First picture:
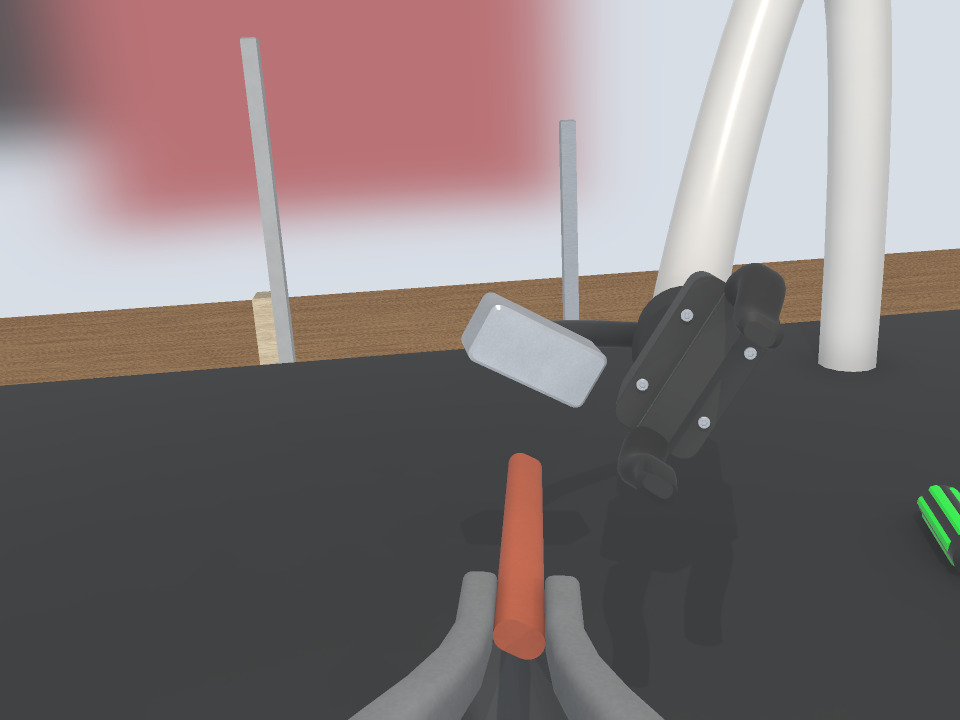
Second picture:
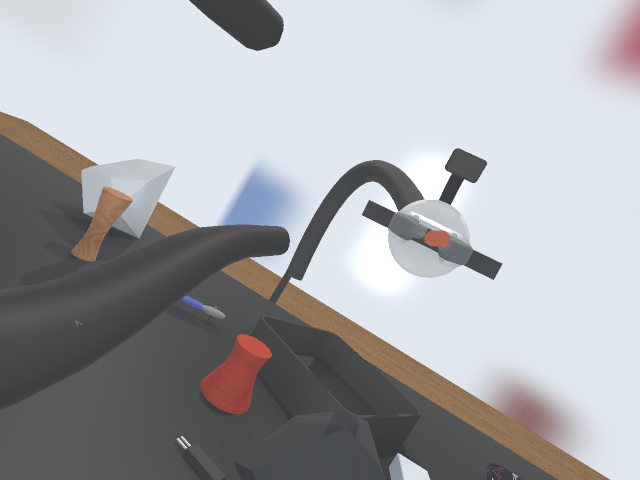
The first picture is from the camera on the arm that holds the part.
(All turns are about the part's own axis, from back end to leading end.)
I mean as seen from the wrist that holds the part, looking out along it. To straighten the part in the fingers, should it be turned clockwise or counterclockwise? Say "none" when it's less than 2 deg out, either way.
counterclockwise
